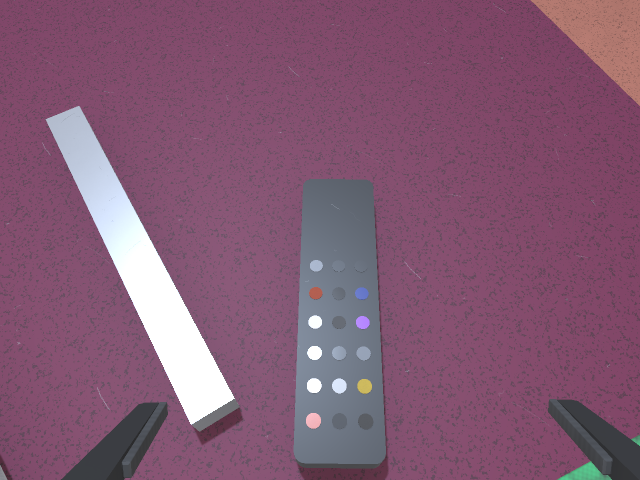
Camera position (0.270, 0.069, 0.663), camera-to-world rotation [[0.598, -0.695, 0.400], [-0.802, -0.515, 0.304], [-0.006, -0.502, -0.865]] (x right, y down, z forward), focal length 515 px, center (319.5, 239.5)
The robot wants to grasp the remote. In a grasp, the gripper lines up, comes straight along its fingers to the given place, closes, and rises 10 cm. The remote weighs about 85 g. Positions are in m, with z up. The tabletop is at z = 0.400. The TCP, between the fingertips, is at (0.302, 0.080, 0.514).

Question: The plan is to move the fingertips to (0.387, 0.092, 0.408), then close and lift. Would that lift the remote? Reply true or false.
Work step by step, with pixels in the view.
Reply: Open fingertips: (318, 306) and (519, 305)
Their height above the table: 0.008 m
Way in: a finger hits the remote at (317, 316).
Answer: false

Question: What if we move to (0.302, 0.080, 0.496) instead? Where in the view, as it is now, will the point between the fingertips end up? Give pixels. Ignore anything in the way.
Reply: (354, 419)

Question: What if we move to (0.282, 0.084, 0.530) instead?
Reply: (302, 452)
